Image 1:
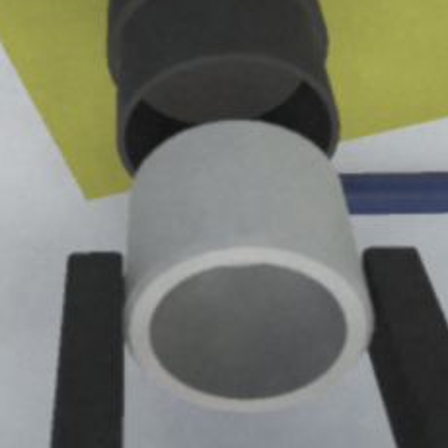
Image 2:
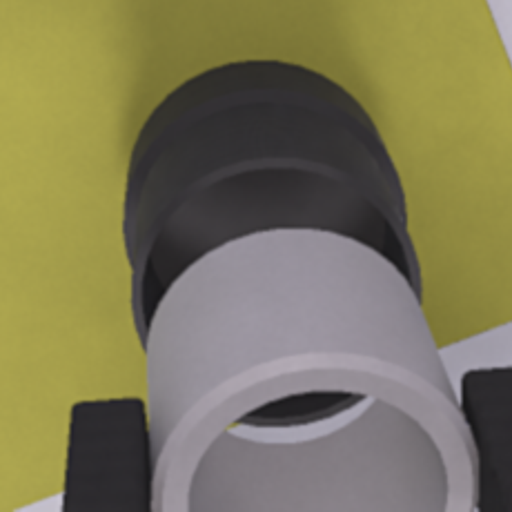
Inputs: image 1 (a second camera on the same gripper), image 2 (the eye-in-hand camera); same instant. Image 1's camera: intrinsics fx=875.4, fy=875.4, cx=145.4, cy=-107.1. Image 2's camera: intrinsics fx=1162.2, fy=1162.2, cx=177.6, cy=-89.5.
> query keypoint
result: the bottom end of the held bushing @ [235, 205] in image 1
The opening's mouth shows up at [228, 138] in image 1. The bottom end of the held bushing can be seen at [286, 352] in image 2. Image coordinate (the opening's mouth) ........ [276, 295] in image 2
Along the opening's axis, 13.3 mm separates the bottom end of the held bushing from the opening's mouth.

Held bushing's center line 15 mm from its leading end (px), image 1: [243, 287]
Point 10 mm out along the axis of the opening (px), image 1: [234, 187]
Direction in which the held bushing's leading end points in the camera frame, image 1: [0.02, -0.42, 0.91]
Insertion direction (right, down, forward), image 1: [-0.02, -0.52, 0.85]
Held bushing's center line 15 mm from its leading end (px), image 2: [306, 446]
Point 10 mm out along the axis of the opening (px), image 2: [283, 337]
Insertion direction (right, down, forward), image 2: [0.00, -0.17, 0.98]
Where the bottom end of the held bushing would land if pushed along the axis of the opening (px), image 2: [277, 294]
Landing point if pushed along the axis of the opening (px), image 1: [227, 138]
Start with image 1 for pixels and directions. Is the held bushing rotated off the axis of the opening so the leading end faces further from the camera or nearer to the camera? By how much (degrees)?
Further, 7°
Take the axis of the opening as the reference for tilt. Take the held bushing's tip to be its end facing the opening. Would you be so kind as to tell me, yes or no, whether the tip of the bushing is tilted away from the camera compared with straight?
Yes
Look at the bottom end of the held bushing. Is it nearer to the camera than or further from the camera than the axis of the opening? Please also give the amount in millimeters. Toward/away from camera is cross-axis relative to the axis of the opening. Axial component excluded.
Further, 0.1 mm
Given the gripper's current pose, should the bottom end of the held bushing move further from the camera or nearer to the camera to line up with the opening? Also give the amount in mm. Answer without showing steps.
Nearer, 0.1 mm
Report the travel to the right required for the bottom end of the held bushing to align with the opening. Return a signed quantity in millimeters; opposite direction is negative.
0.1
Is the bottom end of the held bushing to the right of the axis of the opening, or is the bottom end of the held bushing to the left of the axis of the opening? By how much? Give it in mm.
Left, 0.1 mm
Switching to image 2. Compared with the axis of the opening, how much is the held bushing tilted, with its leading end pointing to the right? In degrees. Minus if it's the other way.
-2
